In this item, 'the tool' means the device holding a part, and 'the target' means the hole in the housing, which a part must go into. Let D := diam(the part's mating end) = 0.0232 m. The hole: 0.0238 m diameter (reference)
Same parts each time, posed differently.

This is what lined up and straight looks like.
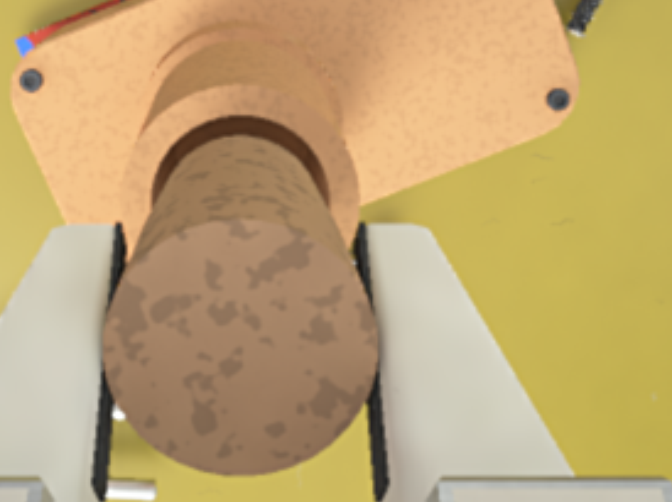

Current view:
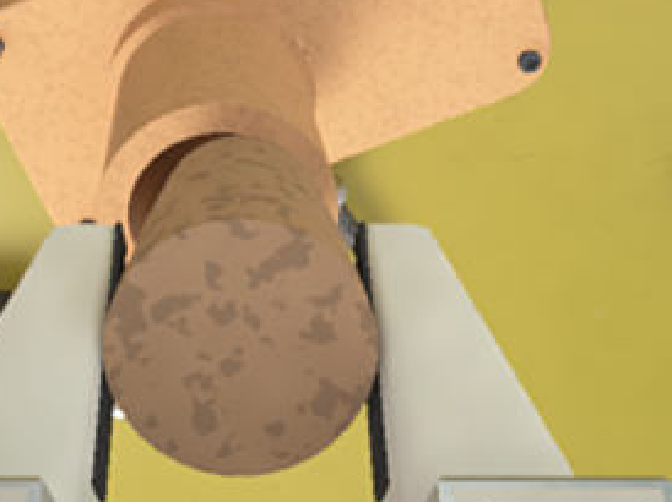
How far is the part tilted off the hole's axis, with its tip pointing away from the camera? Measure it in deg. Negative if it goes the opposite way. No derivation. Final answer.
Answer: 10
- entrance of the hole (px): [218, 215]
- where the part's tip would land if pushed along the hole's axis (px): [239, 203]
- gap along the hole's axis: 2.3 mm

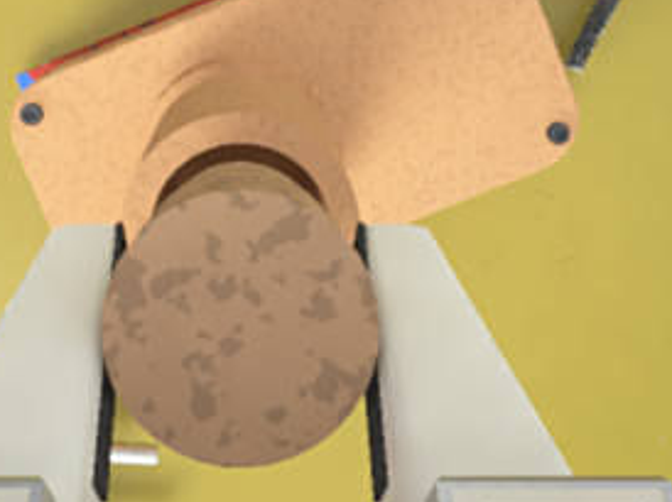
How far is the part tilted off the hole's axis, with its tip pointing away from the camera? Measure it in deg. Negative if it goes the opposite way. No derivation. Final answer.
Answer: 6
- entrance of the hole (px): [240, 231]
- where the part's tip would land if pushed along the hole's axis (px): [240, 231]
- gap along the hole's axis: 4.2 mm

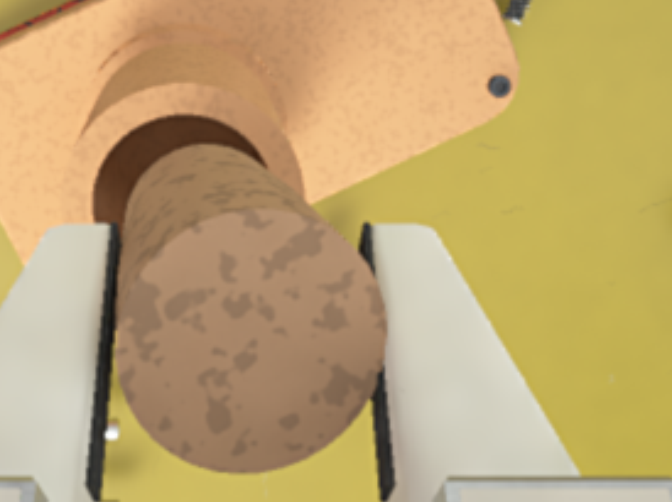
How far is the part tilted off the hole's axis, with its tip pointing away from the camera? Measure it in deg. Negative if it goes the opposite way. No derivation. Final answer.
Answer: 2
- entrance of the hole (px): [183, 203]
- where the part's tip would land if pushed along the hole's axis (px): [204, 215]
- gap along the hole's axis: 2.5 mm

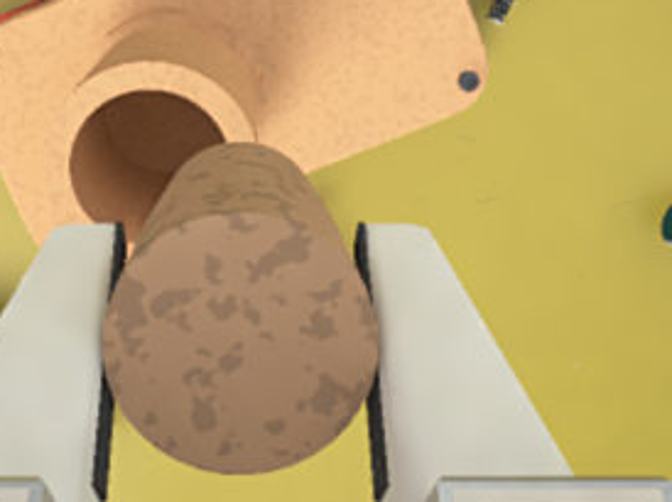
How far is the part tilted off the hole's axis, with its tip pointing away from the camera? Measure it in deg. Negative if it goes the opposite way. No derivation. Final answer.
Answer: 2
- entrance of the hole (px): [150, 168]
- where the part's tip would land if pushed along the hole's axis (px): [240, 178]
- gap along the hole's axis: 17.4 mm

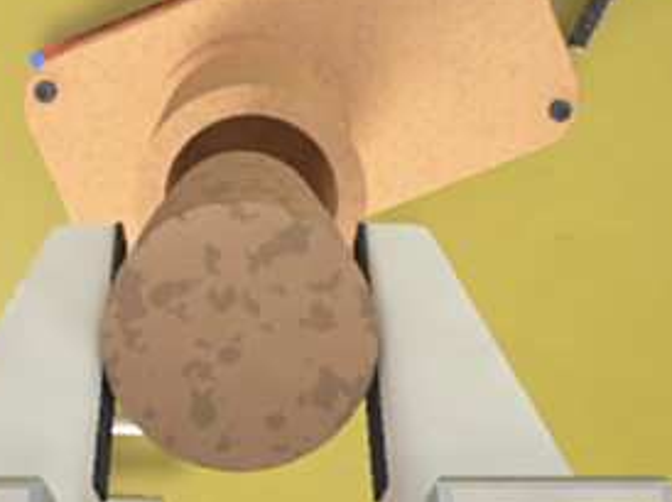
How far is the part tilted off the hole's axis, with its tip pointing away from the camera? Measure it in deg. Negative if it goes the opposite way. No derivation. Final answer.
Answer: 3
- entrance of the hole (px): [251, 199]
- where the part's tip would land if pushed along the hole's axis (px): [242, 210]
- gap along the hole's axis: 8.1 mm

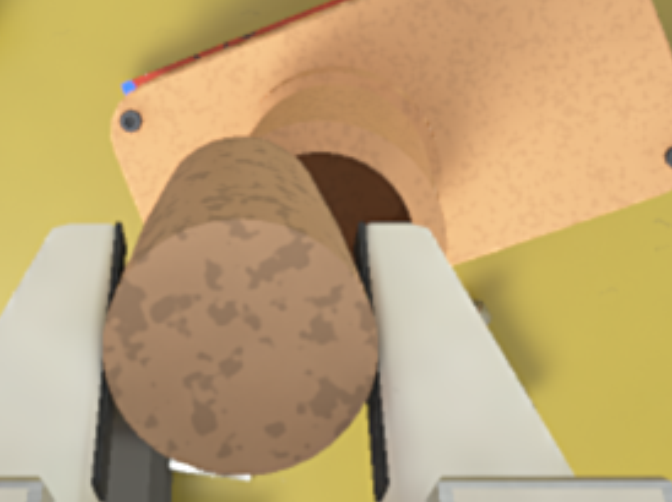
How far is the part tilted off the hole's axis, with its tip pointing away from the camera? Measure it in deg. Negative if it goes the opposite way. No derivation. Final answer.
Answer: -1
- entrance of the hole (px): [322, 242]
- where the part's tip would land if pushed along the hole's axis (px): [242, 207]
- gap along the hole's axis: 2.4 mm

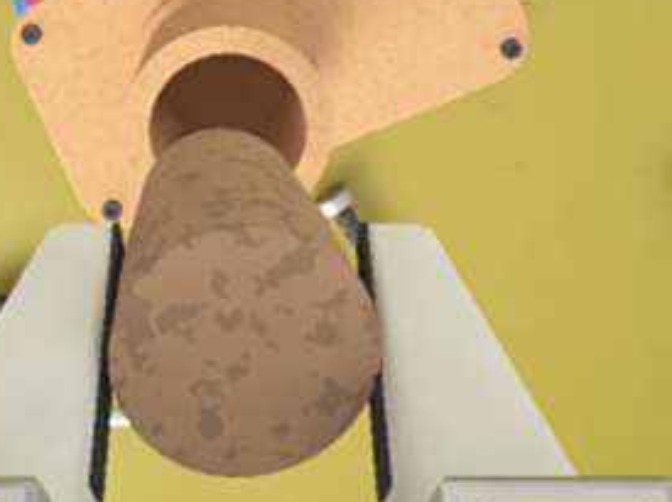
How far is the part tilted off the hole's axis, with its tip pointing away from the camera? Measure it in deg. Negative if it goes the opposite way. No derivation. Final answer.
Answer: -2
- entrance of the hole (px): [228, 130]
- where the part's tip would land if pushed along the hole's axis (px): [218, 155]
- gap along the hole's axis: 21.4 mm
